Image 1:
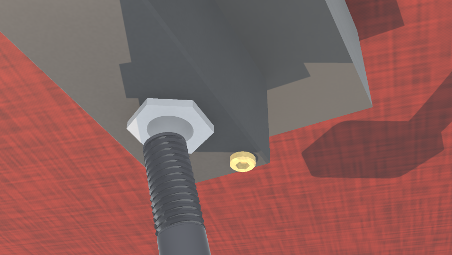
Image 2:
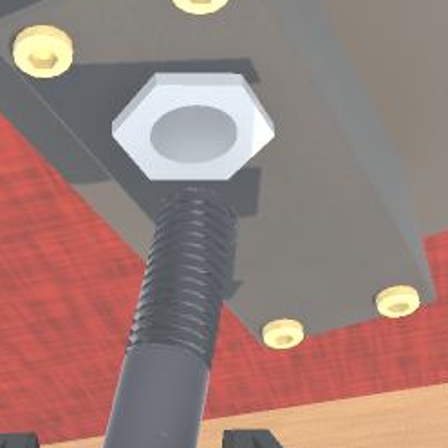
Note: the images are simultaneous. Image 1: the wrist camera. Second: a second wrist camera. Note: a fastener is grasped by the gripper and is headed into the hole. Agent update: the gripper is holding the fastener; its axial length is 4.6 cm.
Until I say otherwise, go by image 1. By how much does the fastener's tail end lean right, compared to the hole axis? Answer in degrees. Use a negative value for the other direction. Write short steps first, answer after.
Leading end at (164, 144)
20 mm back along its center line: (179, 224)
If it were straight, that would be at (156, 225)
The difference has a component of 22.8 px right
At about 5.04 px/mm, that's 22.8 / 5.04 = 4.5 mm
Its tail end leans asin(4.5 / 20) = 13° that way, so its leading end points left
Answer: 13
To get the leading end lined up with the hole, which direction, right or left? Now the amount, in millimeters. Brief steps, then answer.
Leading end at (164, 144), hole at (170, 130)
Gap along the axis ≈ 8.1 mm
Pushed straight in, it lands at (167, 116)
Its miss has a component of 4.4 px left
Scale that way ≈ 4.29 px/mm
Offset = 4.4 / 4.29 = 1.0 mm
Answer: right, 1.0 mm
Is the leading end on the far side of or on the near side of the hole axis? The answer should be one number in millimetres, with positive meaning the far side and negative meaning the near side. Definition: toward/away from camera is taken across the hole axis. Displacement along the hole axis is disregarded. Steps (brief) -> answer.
Image 1: leading end at (164, 144), hole at (170, 130)
Image 2: leading end at (199, 211), hole at (193, 135)
Let g be the gap along the axis, d the offset away from image 1's camera, and s the offset to the right in image 1
s ≈ -1.0 mm
In image 1 it looks 3.2 mm out along the axis: 0.79 g + 0.61 d = 3.2
In image 2 it looks 9.6 mm out along the axis: 0.75 g - 0.65 d - 0.14 s = 9.6
Solving: g = 8.1 mm, d = -5.2 mm
Answer: -5.2
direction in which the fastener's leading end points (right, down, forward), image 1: [-0.21, -0.77, 0.60]
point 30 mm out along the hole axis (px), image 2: (210, 345)
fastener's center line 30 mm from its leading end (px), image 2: (153, 431)
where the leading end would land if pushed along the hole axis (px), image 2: (195, 162)
